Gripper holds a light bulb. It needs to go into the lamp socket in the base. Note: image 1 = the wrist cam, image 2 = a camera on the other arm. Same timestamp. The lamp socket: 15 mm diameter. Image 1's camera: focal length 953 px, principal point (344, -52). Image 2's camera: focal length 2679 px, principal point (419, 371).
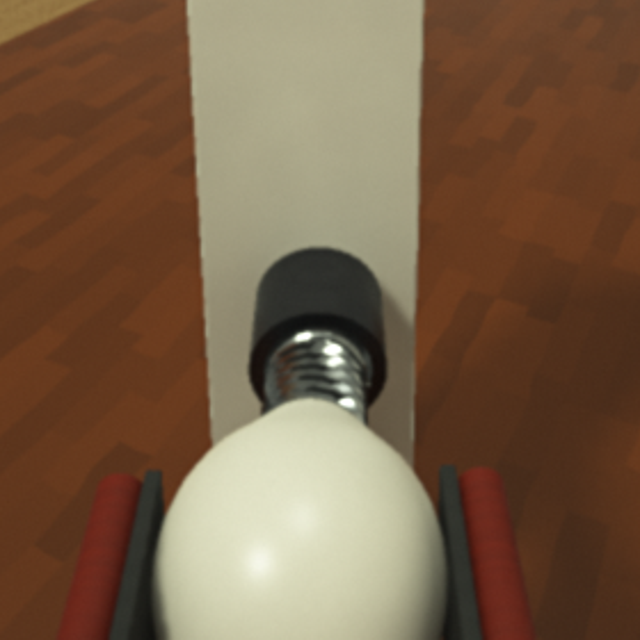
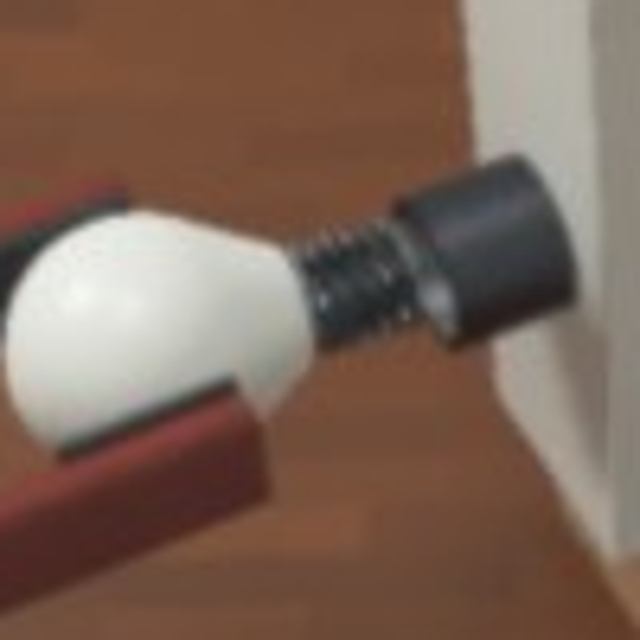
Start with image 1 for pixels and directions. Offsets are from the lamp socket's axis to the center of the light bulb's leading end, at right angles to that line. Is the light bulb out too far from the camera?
No
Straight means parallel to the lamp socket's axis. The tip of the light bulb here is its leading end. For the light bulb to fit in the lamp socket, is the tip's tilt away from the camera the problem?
Yes
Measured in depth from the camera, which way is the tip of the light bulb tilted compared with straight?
Away from the camera
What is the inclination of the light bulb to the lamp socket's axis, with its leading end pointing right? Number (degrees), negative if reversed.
3
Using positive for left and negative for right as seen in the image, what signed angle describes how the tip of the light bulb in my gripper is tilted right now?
-3°
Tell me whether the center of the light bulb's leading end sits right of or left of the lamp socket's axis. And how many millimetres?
0.0 mm
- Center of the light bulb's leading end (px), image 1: (318, 372)
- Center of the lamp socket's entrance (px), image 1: (318, 370)
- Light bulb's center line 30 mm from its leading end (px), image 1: (302, 559)
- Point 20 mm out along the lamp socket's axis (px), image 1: (316, 491)
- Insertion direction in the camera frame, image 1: [-0.02, -0.30, 0.95]
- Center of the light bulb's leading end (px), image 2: (404, 272)
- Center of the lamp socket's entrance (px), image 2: (427, 276)
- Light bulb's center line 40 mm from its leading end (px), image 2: (73, 372)
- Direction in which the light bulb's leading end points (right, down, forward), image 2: [0.92, -0.29, 0.25]
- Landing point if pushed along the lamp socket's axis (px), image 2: (426, 263)
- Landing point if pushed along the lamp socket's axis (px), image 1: (318, 358)
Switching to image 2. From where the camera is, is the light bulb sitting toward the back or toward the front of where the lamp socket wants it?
front
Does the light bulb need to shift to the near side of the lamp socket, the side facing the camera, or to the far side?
far
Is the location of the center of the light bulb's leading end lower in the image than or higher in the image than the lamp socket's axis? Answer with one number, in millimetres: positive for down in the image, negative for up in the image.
-1.4
